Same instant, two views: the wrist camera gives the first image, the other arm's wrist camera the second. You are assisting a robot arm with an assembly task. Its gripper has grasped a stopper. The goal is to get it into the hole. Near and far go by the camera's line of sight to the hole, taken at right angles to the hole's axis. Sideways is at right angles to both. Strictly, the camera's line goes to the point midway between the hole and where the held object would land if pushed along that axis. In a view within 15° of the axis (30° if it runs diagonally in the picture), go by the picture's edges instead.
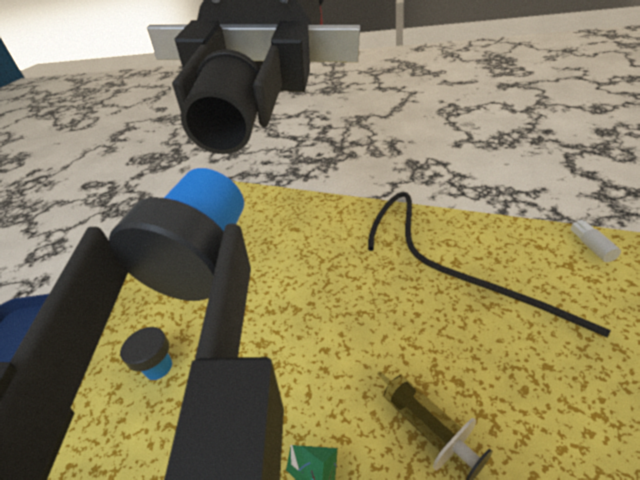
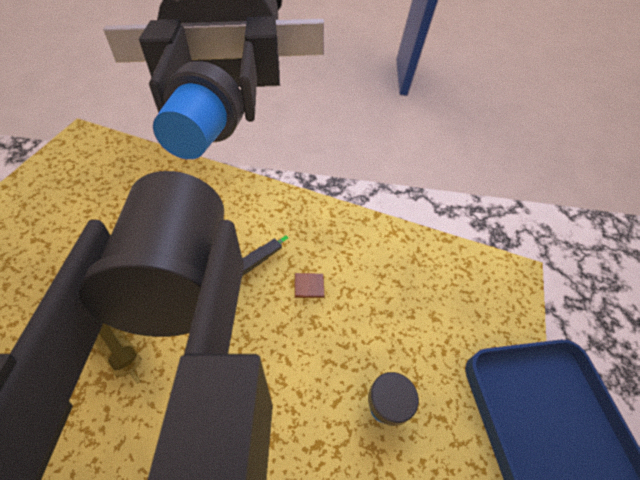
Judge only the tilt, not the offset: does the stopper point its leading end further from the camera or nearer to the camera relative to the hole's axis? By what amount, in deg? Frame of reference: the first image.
nearer, 6 degrees
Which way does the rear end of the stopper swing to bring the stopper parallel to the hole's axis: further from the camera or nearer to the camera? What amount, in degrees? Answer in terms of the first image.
nearer, 6 degrees
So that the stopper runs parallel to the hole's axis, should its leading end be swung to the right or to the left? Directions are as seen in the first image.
left
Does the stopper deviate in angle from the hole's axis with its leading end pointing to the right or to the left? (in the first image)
right
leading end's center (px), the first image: [213, 194]
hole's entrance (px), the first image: [216, 124]
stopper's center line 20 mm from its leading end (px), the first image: [182, 240]
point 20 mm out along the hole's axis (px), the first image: [204, 155]
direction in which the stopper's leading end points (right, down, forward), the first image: [0.25, -0.71, 0.66]
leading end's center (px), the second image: [179, 136]
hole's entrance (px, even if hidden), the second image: [178, 207]
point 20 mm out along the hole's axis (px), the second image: [189, 166]
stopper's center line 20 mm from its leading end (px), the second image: [200, 109]
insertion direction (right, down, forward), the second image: [0.06, 0.73, -0.68]
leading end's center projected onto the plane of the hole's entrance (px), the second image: [153, 211]
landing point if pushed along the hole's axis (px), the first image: [235, 126]
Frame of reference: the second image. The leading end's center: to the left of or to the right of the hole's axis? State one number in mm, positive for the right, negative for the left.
-6.0
